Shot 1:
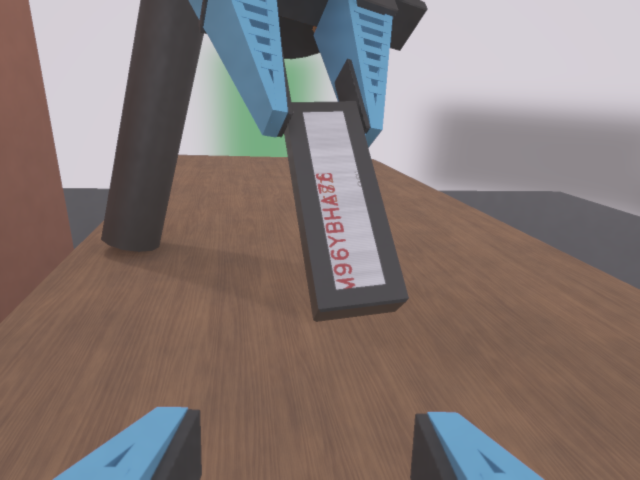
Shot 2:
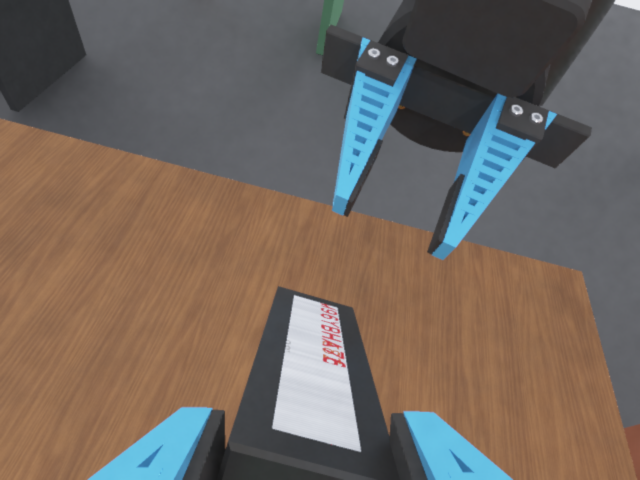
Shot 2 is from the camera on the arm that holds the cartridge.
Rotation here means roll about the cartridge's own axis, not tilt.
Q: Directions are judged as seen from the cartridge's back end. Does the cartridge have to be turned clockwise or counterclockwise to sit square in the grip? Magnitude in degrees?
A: Counterclockwise, 15.3°

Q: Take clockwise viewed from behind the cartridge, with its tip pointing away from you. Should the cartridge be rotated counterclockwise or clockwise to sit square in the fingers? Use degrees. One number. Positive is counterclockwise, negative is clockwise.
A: 15.3

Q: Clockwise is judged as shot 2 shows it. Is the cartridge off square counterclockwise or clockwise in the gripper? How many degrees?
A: Clockwise, 15.3°

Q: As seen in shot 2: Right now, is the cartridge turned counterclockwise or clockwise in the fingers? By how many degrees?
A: Clockwise, 15.3°
